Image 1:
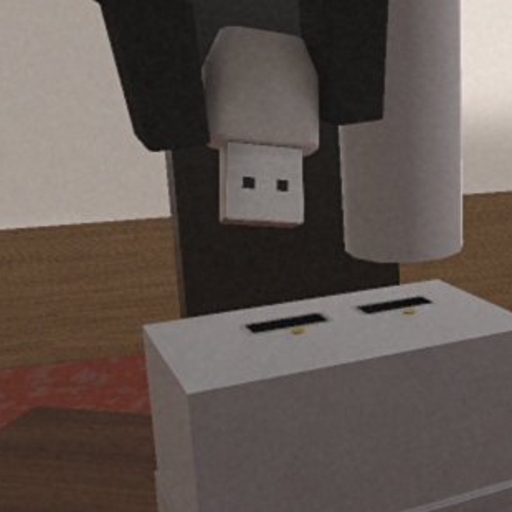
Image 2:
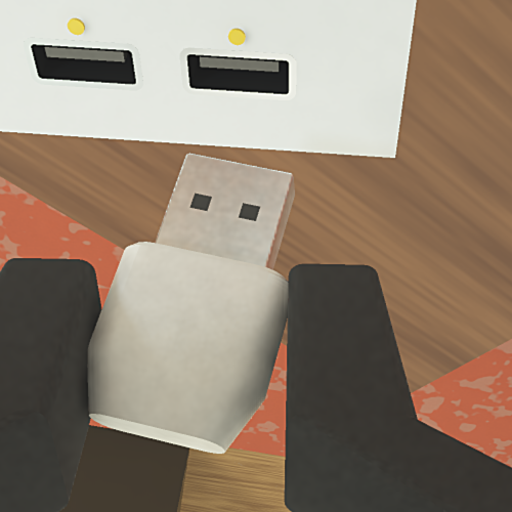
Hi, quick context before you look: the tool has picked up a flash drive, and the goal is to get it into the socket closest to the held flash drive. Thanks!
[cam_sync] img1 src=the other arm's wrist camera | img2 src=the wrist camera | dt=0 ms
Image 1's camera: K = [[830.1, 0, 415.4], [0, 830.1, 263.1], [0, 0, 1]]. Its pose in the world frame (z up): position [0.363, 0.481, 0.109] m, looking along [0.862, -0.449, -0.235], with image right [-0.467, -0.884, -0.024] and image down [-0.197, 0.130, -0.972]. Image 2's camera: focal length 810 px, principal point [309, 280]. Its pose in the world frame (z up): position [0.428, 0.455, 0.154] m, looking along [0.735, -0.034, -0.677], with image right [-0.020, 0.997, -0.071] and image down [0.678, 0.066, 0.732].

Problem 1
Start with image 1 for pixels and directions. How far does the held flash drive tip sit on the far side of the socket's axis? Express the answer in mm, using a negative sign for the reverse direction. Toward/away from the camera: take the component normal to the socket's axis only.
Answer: 1.3
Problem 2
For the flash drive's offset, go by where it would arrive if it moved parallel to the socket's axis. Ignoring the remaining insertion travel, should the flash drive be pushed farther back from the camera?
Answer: No.
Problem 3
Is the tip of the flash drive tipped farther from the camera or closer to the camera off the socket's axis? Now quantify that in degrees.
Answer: closer, 20°
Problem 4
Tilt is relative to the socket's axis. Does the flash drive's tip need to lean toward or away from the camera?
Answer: It needs to lean away from the camera.
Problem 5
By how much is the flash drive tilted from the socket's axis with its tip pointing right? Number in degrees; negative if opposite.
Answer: -4
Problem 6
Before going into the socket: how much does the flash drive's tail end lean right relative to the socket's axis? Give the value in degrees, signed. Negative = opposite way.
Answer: 4
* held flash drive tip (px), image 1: [261, 223]
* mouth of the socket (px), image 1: [286, 323]
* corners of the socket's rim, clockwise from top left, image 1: [244, 325], [318, 313], [329, 320], [253, 333]
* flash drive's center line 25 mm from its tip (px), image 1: [261, 67]
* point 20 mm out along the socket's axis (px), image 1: [278, 197]
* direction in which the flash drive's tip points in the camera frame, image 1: [0.02, 0.99, -0.13]
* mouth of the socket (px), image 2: [238, 74]
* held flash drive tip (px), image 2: [242, 173]
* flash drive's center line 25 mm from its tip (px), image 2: [172, 386]
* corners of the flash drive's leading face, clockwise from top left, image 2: [186, 151], [294, 172], [295, 194], [193, 173]
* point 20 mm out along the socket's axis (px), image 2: [213, 181]
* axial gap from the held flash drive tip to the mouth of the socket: 15.9 mm
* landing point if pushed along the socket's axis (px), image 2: [258, 90]
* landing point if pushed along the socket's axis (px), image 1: [268, 322]
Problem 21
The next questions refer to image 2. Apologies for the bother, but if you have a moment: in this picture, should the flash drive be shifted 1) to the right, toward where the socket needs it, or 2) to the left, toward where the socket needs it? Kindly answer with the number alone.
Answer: 2
